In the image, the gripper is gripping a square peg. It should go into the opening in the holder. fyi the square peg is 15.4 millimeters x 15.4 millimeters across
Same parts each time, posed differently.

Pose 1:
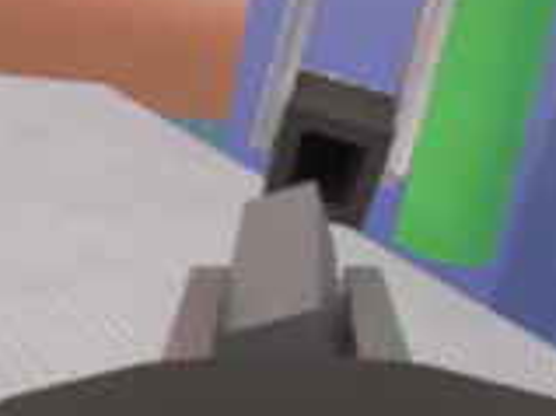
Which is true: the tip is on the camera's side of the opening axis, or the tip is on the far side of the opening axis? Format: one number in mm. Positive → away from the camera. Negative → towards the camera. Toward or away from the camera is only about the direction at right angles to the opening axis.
-1
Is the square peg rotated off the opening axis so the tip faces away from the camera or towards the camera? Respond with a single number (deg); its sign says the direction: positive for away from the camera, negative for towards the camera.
+6.5
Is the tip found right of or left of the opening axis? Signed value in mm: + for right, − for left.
-7
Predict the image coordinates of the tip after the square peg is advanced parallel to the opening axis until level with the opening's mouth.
x=298, y=163
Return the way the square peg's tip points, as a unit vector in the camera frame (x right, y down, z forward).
[0.04, -0.35, 0.94]

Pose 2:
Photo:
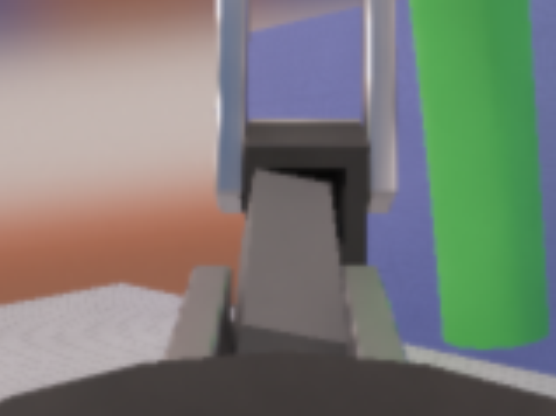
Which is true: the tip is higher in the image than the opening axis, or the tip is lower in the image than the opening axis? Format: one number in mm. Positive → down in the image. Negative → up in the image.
0
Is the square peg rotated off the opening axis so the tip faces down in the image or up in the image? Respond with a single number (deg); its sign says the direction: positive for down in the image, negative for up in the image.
-5.7
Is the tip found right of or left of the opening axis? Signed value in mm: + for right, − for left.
-4
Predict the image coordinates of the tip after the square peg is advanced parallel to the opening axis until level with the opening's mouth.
x=285, y=207
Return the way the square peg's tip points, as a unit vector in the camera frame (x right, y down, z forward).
[0.02, -0.41, 0.91]
